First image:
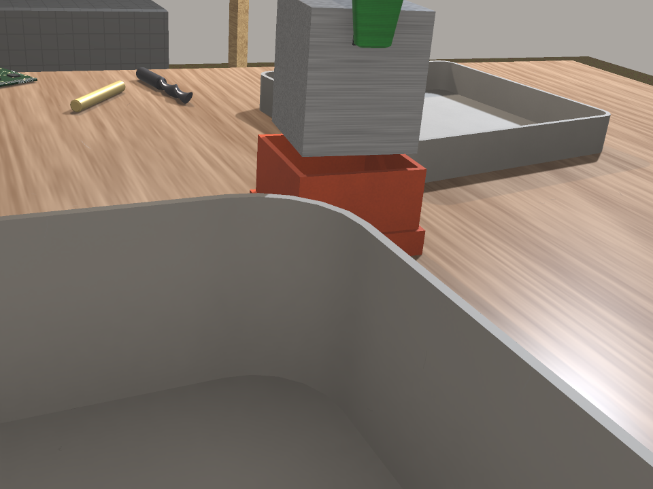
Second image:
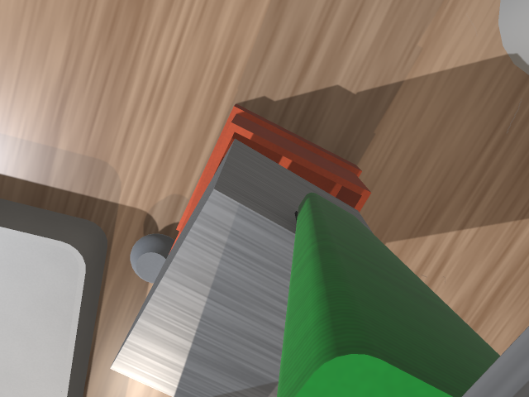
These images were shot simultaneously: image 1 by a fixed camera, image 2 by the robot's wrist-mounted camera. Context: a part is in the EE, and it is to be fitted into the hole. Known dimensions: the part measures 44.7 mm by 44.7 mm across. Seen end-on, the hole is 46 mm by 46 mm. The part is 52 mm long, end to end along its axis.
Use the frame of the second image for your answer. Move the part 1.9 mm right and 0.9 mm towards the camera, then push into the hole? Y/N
No. Roll the part 4° counterclockwise, as seen from its tail end. Then make that move, and push it straight in.
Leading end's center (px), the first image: (341, 136)
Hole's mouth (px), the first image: (339, 151)
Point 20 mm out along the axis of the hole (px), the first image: (343, 100)
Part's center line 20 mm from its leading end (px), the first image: (345, 86)
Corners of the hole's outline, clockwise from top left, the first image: (264, 136), (368, 131), (418, 167), (303, 174)
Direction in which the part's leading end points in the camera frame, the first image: [-0.07, 0.90, 0.42]
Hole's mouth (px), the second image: (267, 224)
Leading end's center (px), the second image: (261, 233)
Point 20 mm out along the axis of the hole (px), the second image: (267, 250)
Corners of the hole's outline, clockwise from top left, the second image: (234, 131), (362, 195), (295, 304), (176, 252)
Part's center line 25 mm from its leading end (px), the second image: (260, 271)
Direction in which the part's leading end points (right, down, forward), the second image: [0.00, -0.31, 0.95]
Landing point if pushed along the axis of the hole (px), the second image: (261, 227)
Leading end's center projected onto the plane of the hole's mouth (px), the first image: (340, 149)
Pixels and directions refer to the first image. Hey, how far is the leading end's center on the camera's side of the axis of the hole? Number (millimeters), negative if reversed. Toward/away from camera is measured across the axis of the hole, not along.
-2.1
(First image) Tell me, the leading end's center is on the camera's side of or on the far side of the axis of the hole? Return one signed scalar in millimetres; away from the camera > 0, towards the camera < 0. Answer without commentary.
+2.1
